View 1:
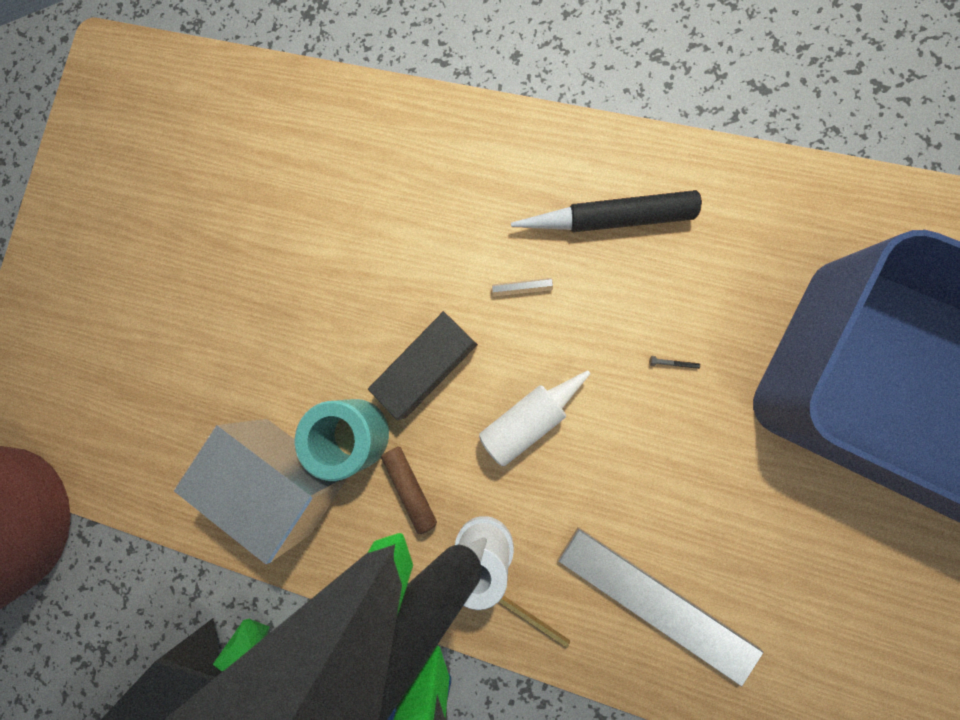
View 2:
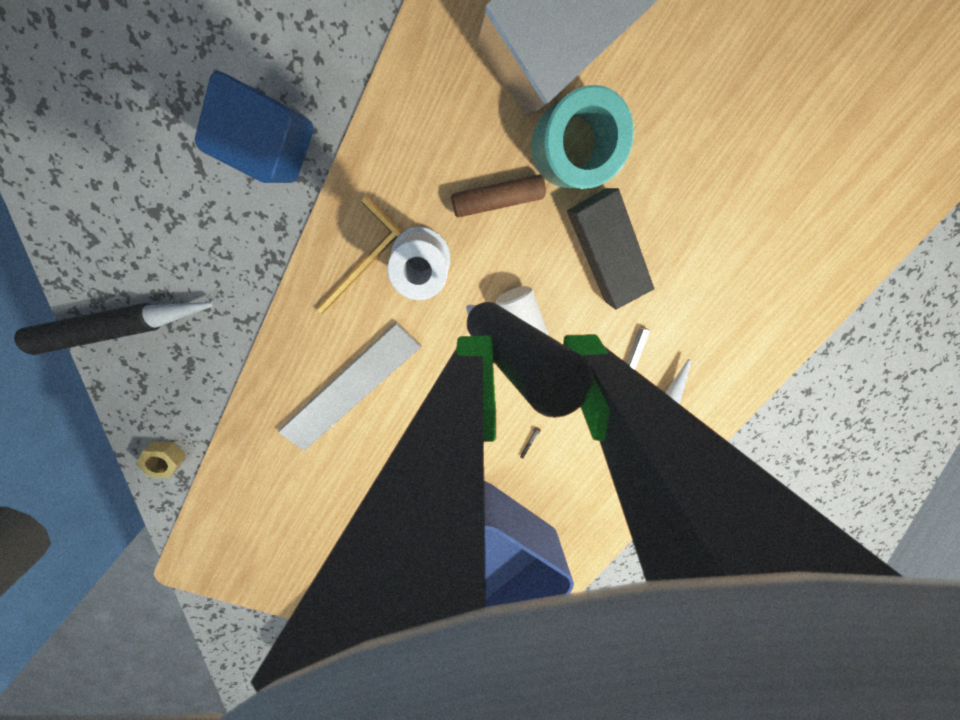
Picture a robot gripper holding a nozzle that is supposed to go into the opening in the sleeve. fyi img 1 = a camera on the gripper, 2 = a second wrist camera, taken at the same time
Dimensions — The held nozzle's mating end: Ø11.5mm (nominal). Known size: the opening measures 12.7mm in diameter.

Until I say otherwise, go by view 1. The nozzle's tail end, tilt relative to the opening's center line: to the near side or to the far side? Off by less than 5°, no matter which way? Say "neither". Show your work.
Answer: Leading end at (484, 540)
50 mm back along its center line: (440, 591)
If it were straight, that would be at (466, 611)
The difference has a component of 10.2 px to the near side
At about 3.76 px/mm, that's 10.2 / 3.76 = 2.7 mm
Its tail end leans asin(2.7 / 50) = 3° that way, so its leading end points to the far side
Answer: neither

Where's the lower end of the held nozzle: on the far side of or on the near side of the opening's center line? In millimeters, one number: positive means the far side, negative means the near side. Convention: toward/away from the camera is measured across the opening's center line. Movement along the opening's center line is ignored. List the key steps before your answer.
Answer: Leading end at (484, 540), opening at (476, 578)
Gap along the axis ≈ 19.1 mm
Pushed straight in, it lands at (488, 523)
Its miss has a component of 56.1 px to the near side
Scale that way ≈ 2.31 px/mm
Offset = 56.1 / 2.31 = 24.3 mm
Answer: -24.3

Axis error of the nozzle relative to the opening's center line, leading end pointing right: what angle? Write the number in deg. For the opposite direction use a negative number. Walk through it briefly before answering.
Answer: Leading end at (484, 540)
50 mm back along its center line: (440, 591)
If it were straight, that would be at (466, 611)
The difference has a component of 30.7 px left
At about 3.7 px/mm, that's 30.7 / 3.7 = 8.3 mm
Its tail end leans asin(8.3 / 50) = 10° that way, so its leading end points right
Answer: 10

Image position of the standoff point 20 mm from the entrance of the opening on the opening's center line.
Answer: (471, 603)

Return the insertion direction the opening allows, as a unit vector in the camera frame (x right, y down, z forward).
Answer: [0.10, 0.06, 0.99]

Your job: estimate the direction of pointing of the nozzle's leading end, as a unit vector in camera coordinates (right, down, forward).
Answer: [0.25, 0.15, 0.96]

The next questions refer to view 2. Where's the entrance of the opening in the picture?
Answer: (417, 271)

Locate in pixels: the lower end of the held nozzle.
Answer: (468, 307)

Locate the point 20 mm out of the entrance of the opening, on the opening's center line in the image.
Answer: (415, 281)

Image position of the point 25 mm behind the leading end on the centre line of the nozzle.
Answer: (482, 318)

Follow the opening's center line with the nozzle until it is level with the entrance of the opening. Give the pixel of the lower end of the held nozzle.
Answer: (465, 295)

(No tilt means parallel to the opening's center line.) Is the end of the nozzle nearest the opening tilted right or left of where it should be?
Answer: left
